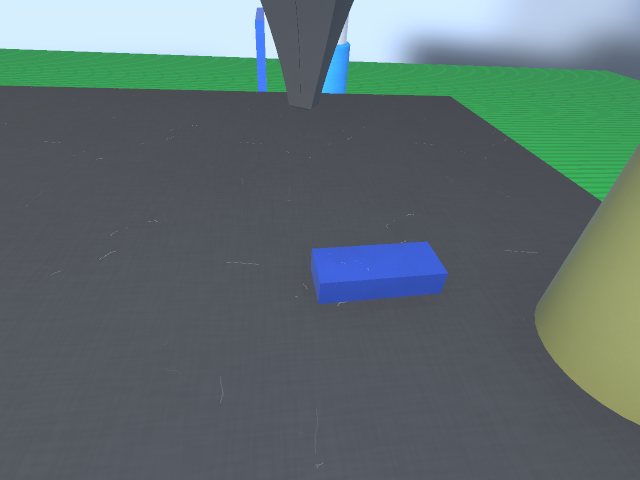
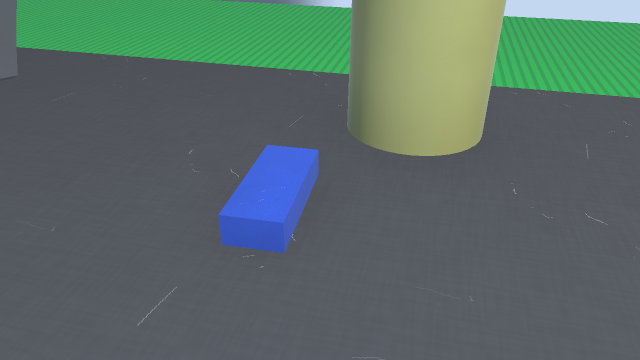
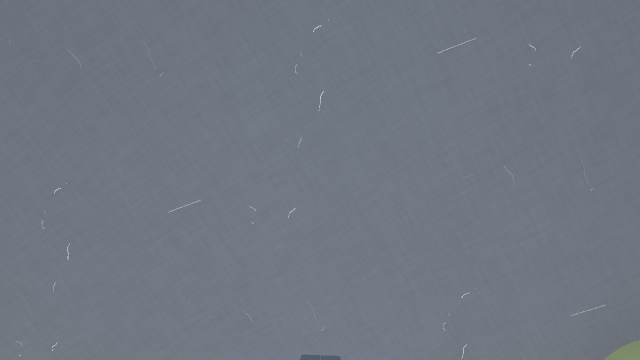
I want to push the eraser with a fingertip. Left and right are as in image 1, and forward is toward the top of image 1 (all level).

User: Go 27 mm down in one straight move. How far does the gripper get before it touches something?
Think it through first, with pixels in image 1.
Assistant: Path of the gripper's tip: (303, 106) to (302, 150)
Height above the table: 53 mm to 27 mm
Nothing is in the way.
Answer: All the way
